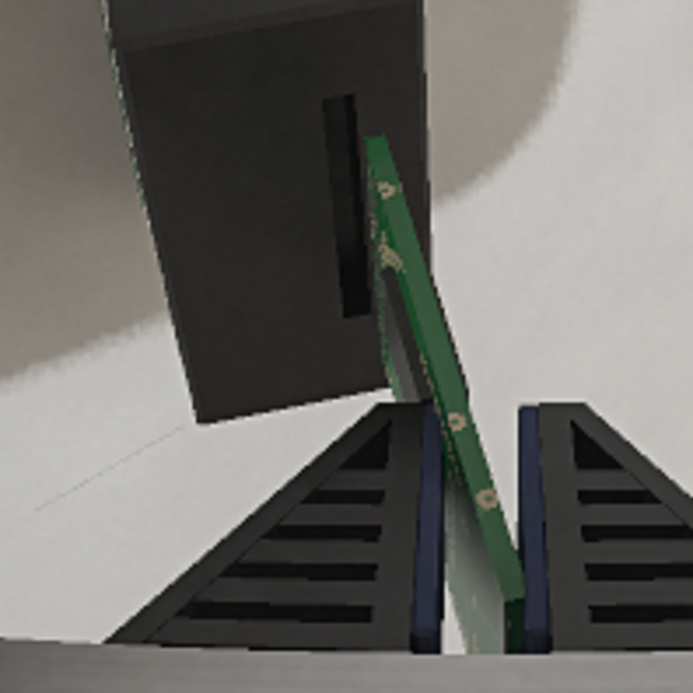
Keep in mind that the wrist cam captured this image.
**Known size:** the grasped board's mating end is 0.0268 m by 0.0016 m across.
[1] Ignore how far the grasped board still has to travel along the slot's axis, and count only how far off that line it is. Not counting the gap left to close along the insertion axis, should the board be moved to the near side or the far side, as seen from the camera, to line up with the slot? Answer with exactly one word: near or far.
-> far
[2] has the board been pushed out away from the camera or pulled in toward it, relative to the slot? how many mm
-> pulled in toward the camera, 1 mm
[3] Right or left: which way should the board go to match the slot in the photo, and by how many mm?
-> Left, 2 mm
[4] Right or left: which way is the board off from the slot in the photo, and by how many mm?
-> Right, 2 mm
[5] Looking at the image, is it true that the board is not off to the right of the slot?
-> No
